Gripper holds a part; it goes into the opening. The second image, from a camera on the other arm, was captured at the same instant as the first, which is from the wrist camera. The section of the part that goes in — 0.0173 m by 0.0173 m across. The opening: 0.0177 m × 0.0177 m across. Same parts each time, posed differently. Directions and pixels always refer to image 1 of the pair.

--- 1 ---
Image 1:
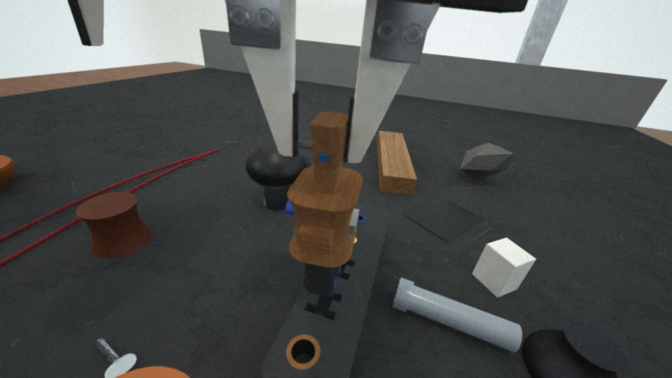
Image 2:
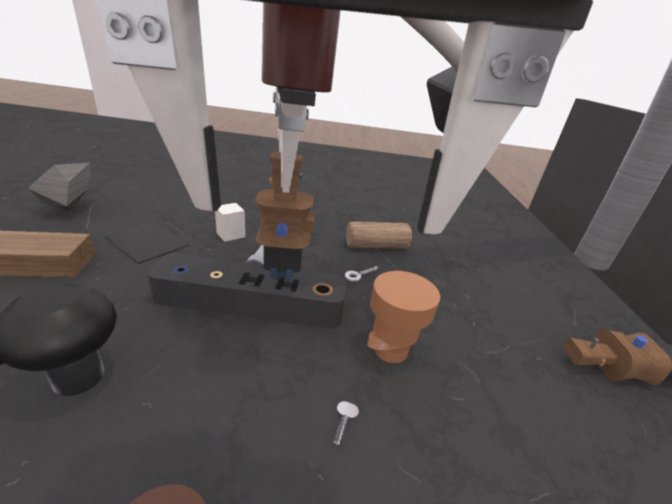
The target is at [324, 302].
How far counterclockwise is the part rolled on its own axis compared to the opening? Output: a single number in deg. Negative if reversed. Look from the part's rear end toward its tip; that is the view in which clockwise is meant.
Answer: 6
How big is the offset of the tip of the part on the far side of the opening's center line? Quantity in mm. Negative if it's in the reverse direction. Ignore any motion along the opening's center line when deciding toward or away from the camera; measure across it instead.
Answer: 5
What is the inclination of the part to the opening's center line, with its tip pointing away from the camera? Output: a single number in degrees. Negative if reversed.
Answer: 0

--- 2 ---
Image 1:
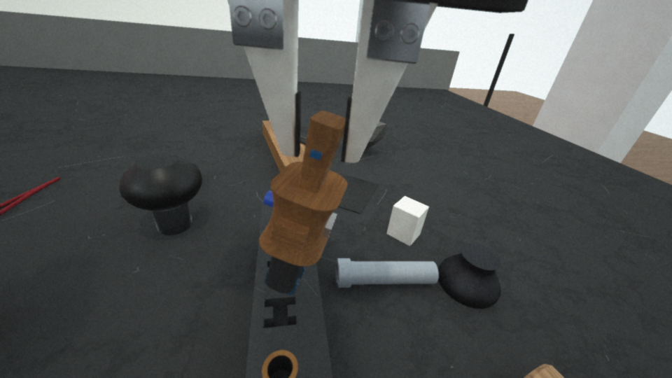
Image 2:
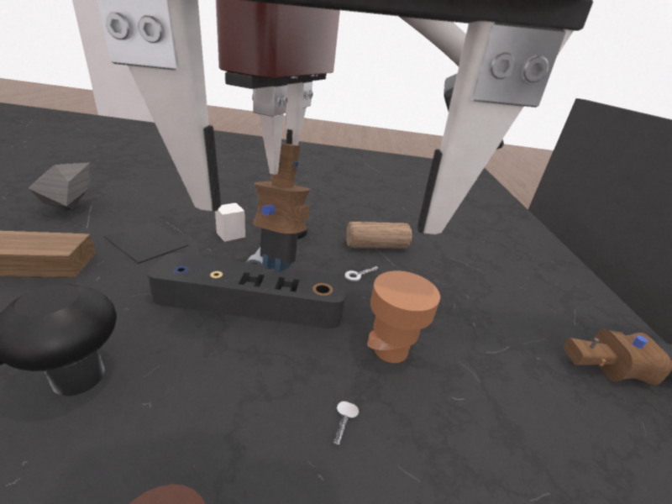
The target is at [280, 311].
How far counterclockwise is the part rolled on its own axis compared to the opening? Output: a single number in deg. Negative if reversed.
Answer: -23
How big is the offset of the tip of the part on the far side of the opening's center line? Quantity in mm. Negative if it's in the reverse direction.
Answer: 9
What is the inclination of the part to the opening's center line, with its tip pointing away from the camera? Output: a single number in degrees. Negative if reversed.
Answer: 0

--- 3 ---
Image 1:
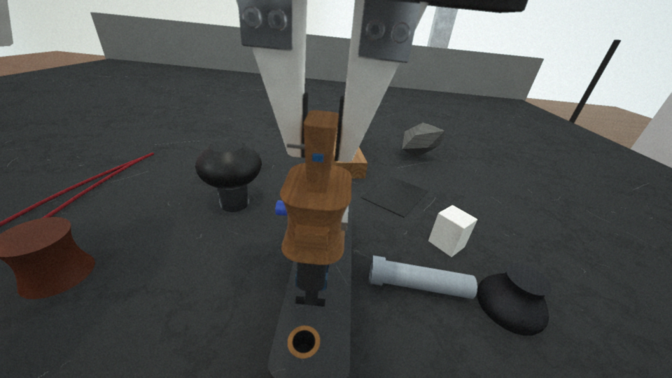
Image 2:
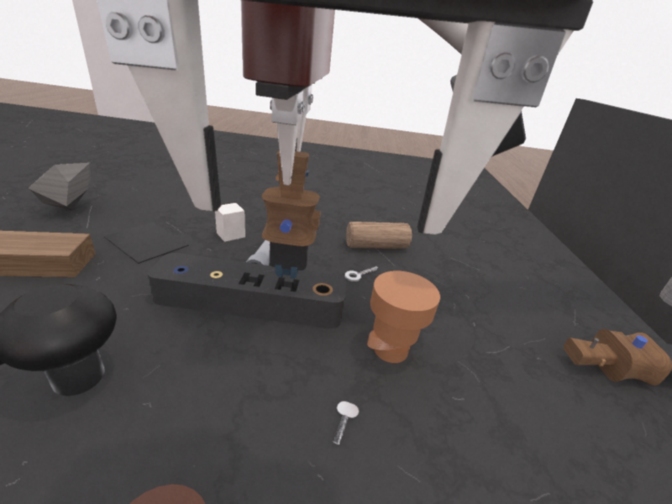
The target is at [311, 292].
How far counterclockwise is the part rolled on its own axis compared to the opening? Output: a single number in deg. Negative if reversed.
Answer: 0
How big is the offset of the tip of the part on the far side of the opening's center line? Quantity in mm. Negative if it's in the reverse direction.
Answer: 0
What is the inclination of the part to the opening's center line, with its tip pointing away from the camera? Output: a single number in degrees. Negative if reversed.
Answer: 0

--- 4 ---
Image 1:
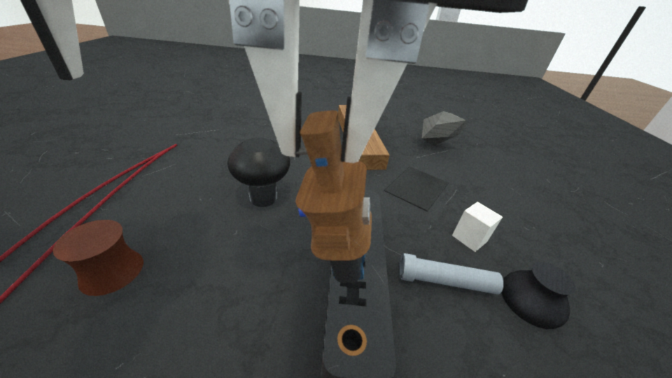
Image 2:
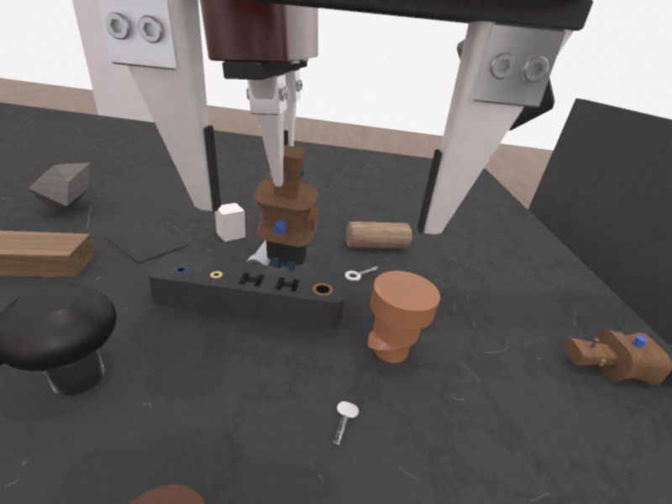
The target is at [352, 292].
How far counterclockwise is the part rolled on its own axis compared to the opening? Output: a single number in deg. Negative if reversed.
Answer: -4
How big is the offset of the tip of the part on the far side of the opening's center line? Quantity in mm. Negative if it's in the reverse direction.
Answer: 0

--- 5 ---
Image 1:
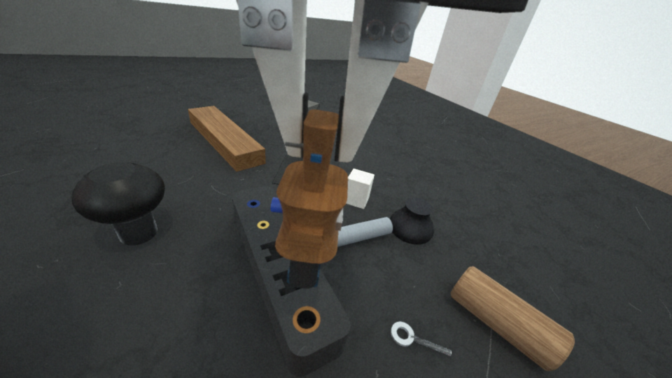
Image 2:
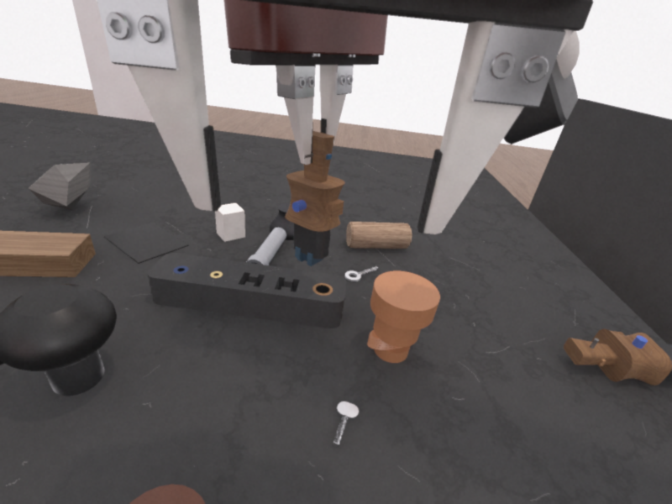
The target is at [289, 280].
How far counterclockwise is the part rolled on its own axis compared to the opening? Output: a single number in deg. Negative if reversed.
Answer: -33
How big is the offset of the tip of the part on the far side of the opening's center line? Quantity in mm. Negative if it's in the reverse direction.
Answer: -14
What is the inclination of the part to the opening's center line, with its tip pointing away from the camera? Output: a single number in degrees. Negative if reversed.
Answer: -2

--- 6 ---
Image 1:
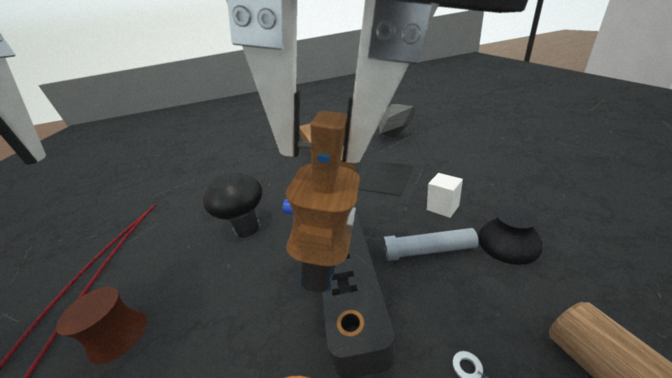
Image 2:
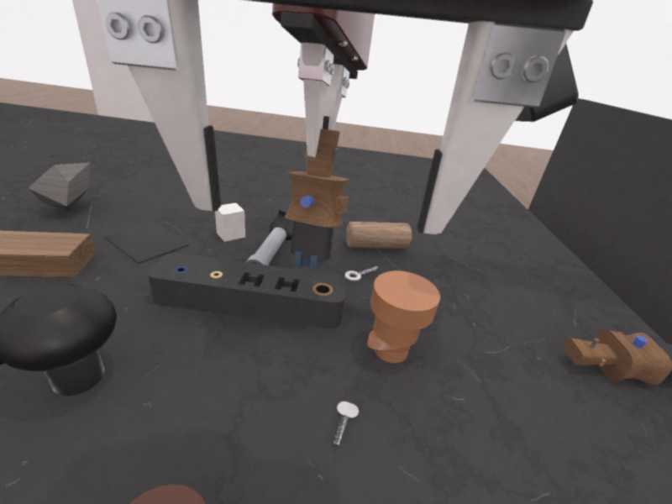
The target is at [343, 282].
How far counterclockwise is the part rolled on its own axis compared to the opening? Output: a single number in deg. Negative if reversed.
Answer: -16
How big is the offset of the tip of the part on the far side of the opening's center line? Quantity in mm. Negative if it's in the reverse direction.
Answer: -17
